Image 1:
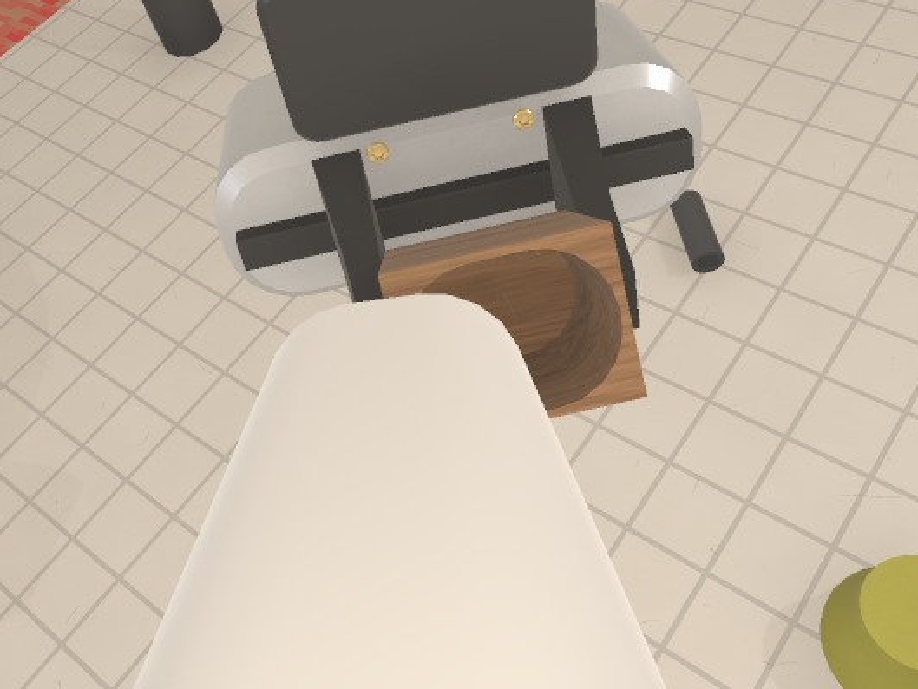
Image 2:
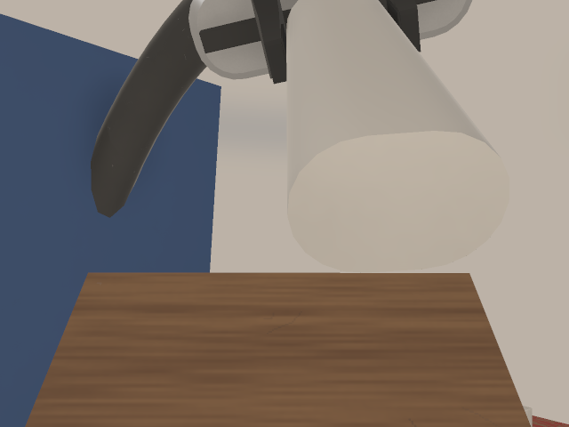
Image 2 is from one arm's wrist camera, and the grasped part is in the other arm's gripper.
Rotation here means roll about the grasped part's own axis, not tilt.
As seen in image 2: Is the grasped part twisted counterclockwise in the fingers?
no
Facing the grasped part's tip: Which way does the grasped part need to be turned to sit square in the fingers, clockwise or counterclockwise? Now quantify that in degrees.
8° counterclockwise
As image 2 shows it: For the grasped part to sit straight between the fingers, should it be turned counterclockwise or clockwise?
counterclockwise
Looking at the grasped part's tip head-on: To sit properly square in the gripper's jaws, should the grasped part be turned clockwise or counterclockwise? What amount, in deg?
8° counterclockwise
